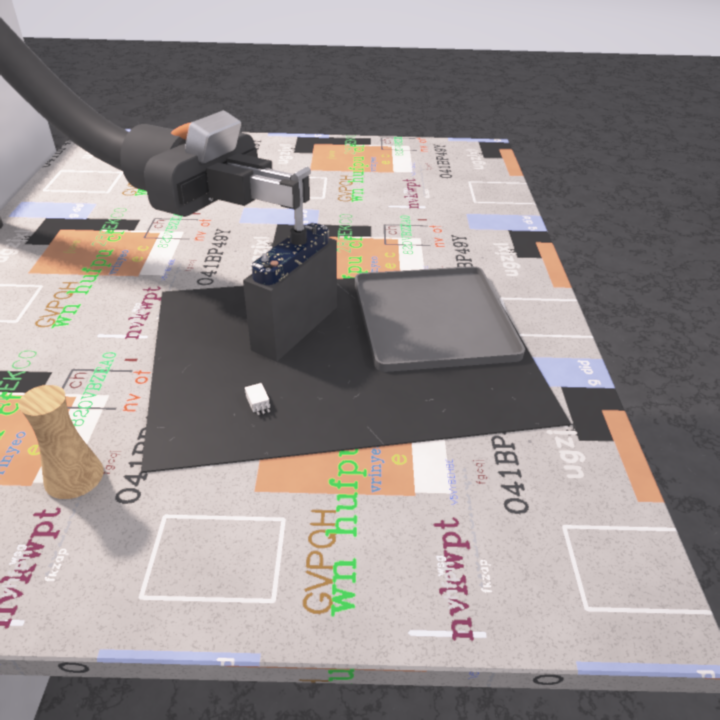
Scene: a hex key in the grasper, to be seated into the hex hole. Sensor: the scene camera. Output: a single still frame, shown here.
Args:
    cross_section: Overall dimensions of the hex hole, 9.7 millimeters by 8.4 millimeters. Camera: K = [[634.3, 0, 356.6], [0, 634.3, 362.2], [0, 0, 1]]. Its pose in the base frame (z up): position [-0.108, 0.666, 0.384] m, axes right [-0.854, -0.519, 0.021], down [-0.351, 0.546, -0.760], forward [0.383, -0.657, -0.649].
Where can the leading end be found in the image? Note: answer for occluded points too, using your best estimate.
(299, 229)
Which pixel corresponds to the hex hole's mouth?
(298, 230)
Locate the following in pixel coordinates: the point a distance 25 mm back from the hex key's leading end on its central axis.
(298, 205)
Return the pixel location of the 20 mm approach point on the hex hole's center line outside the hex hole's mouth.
(297, 212)
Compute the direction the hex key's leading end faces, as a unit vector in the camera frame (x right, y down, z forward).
[-0.02, 0.80, 0.59]
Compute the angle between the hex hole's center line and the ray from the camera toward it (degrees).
61
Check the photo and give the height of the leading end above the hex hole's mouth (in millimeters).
0.4
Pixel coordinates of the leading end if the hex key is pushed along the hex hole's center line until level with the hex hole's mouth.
(299, 229)
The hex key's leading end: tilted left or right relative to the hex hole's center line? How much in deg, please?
0 degrees
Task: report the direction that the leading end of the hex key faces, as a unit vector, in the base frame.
[-0.04, 0.06, -1.00]
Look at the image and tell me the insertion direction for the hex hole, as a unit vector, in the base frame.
[0.00, 0.00, -1.00]
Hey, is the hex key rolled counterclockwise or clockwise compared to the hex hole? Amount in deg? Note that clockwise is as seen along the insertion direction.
Unclear from this view: probably between 6 degrees clockwise and 45 degrees counterclockwise. A closer look or another angle would help.
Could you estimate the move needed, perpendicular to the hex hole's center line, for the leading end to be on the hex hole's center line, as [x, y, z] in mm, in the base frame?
[-0.1, 1.8, 0.0]
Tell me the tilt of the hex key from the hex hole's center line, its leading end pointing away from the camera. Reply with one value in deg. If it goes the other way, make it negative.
-4
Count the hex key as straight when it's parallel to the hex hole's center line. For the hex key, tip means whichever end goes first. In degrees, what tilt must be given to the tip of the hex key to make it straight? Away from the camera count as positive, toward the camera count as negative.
+4°
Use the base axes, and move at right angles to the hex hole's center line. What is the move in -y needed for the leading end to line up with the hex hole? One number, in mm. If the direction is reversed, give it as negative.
-1.8
